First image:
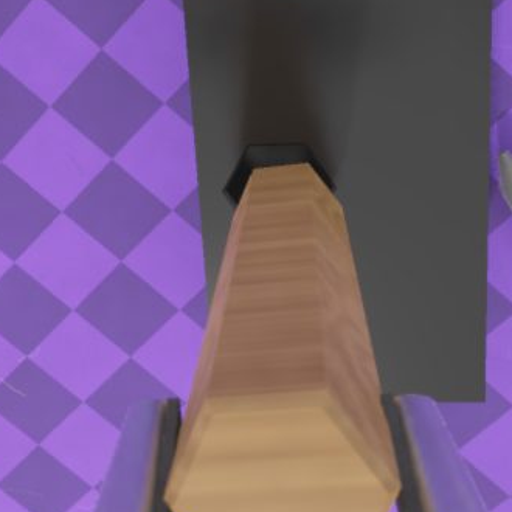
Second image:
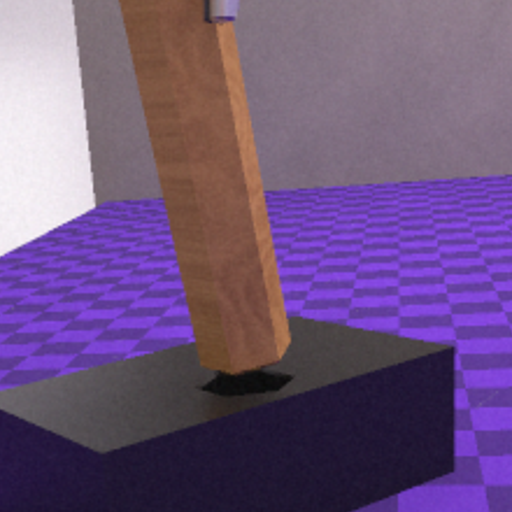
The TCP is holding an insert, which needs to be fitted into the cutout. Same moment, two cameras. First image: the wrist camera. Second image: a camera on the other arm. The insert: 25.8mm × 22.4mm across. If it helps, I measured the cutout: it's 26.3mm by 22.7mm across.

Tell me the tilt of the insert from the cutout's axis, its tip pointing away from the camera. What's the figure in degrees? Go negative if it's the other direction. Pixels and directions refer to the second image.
7

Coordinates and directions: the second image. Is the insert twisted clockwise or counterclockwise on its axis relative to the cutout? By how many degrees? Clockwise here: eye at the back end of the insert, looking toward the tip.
5° counterclockwise

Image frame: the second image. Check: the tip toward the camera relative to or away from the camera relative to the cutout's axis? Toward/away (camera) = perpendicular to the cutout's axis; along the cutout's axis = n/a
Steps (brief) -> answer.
The second image: tip at (246, 357), cutout at (244, 382)
The first image: tip at (287, 210), cutout at (279, 189)
Let g be the gap along the axis, d the offset away from the second image's camera, and s the offset to the right in the second image
s ≈ 1.0 mm
In the second image it looks 6.7 mm out along the axis: 0.96 g + 0.27 d = 6.7
In the first image it looks 1.7 mm across the axis (right is positive): 0.8 d - 0.6 s = 1.7
Solving: g = 6.2 mm, d = 2.9 mm
So: Away

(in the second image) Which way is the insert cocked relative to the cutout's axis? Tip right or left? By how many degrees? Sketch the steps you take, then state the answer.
Tip at (246, 357)
50 mm back along its center line: (210, 178)
If it were straight, that would be at (233, 170)
The difference has a component of 23.7 px left
At about 3.9 px/mm, that's 23.7 / 3.9 = 6.1 mm
Its back end leans asin(6.1 / 50) = 7° that way, so its tip points right
So: 7° right

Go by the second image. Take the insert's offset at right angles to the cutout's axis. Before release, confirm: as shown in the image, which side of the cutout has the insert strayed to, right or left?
Right

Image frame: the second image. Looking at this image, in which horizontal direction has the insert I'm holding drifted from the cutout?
To the right.

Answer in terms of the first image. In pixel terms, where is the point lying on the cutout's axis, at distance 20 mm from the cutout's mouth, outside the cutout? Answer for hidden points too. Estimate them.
(280, 229)

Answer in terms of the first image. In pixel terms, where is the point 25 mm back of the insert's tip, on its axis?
(286, 246)

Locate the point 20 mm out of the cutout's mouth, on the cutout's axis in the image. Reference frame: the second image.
(239, 310)

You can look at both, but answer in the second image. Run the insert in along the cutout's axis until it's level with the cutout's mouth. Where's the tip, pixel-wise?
(248, 378)

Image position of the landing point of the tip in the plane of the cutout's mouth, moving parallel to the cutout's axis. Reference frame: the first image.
(286, 199)
